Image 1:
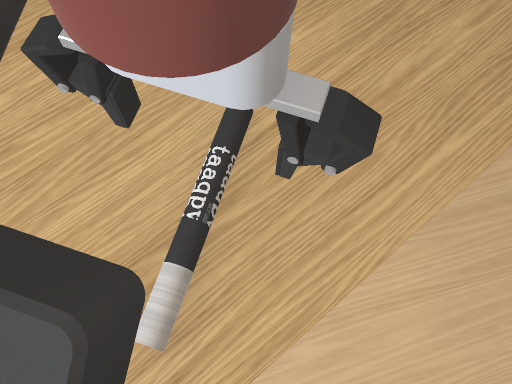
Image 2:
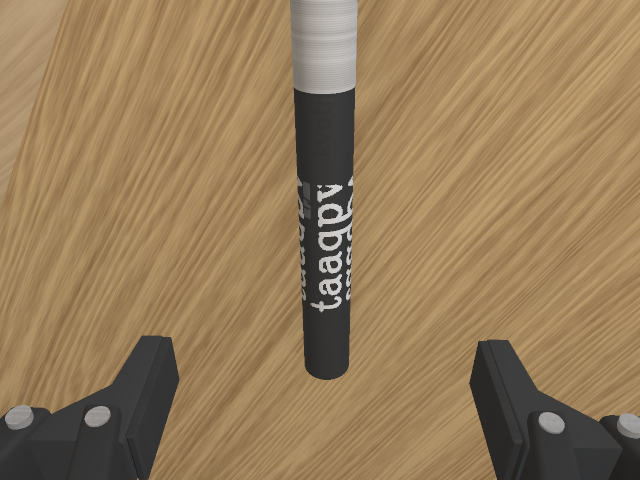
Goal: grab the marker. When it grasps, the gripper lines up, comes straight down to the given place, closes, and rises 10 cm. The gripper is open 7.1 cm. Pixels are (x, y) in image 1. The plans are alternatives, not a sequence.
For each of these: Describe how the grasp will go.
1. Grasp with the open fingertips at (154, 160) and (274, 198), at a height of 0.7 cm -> It's held firmly, and lifts cleanly.
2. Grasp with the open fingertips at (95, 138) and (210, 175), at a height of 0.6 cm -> A finger hits the marker on the way in.
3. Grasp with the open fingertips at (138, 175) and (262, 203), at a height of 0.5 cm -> It's held firmly, and lifts cleanly.
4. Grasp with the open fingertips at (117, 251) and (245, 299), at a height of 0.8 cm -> It's held firmly, and lifts cleanly.
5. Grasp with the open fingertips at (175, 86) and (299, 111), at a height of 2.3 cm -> The fingers miss it, and close on air.
